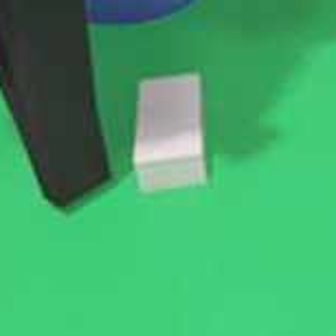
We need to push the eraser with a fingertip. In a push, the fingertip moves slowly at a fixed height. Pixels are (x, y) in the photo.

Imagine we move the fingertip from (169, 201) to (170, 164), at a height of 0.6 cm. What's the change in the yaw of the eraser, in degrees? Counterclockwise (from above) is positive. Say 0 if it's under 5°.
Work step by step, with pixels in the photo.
In the photo, it goes mostly up.
The center of mass is at (171, 129).
The push's line passes through the center of mass.
Pushing up, through the center of mass, slides it with almost no turn.
Answer: 0
